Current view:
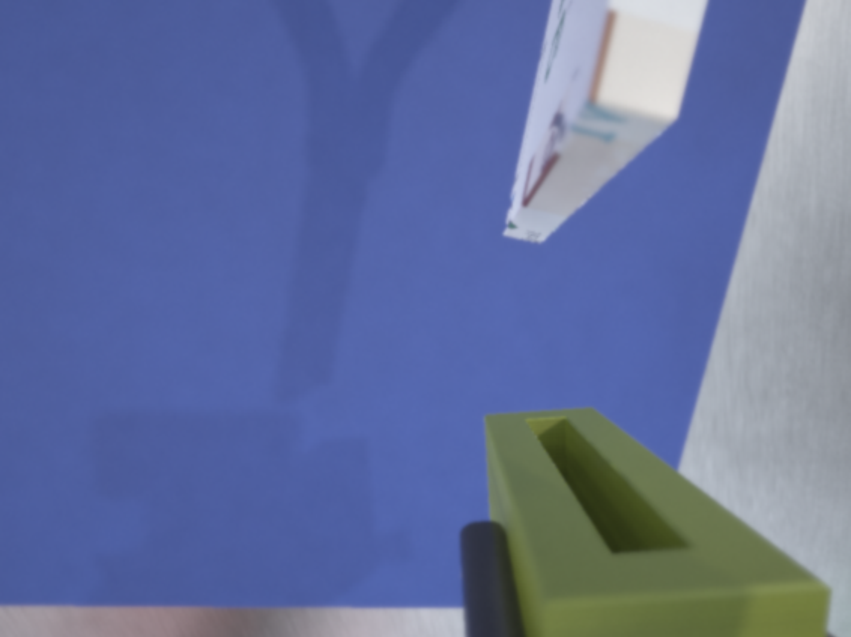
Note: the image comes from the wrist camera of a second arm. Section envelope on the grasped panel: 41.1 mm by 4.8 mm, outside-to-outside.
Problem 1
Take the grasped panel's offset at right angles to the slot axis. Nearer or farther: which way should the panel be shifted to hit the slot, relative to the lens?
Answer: Farther

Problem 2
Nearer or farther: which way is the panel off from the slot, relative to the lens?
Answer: Nearer

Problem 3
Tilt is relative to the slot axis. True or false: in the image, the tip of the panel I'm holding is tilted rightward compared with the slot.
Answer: False

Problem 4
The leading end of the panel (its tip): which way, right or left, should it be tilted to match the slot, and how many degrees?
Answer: Right, 14°

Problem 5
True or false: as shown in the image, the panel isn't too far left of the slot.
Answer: False

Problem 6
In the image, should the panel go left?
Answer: No

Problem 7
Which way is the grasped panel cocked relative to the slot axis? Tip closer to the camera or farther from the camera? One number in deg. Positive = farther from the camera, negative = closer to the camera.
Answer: -7

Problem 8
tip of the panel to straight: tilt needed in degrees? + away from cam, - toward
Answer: +7°

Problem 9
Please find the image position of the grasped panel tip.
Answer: [554, 201]

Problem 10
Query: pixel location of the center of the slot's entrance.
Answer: [580, 460]

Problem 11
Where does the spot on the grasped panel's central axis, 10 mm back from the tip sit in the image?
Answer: [581, 79]

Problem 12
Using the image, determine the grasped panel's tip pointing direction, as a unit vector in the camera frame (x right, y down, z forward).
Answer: [-0.20, 0.96, 0.19]

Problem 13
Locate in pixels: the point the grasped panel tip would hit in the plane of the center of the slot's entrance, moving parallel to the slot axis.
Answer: [559, 466]

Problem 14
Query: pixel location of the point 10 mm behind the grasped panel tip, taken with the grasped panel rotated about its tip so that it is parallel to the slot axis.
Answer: [551, 73]

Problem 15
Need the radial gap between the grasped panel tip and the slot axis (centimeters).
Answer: 0.30 cm
